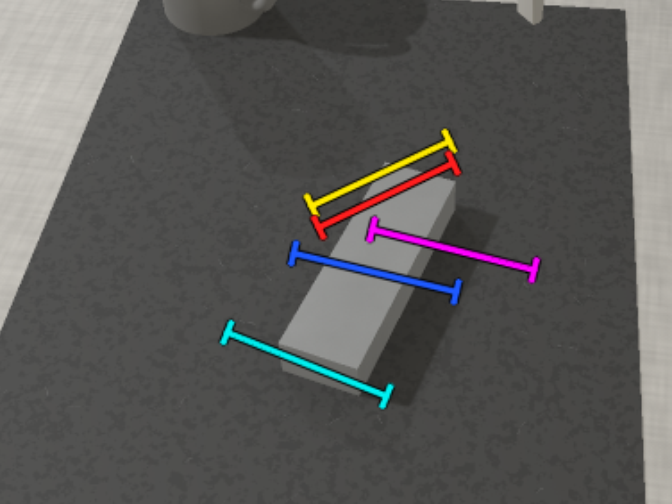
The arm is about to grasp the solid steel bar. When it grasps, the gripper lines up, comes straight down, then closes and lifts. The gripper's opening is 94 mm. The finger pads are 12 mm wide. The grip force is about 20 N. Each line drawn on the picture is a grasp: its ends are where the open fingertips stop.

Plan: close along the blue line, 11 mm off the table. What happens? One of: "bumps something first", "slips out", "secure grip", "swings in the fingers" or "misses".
secure grip
